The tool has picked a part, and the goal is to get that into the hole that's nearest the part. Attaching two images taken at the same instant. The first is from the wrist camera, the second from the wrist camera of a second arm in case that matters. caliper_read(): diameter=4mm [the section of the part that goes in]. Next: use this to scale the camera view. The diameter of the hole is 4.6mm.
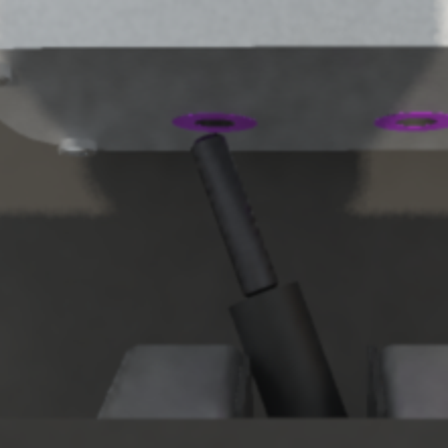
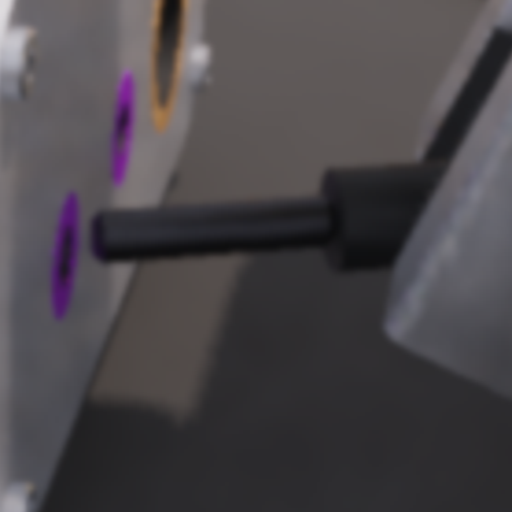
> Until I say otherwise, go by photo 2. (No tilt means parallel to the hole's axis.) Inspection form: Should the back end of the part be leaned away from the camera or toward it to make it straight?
The back end should be leaned 19° toward the camera.
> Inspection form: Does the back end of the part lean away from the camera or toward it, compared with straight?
The back end leans 19° away from the camera.
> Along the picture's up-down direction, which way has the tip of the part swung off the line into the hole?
Downward
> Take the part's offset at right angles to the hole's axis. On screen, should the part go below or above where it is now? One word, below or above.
below
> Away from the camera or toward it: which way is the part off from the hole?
toward
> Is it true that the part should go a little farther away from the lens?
Yes
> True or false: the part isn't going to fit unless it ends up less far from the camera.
False
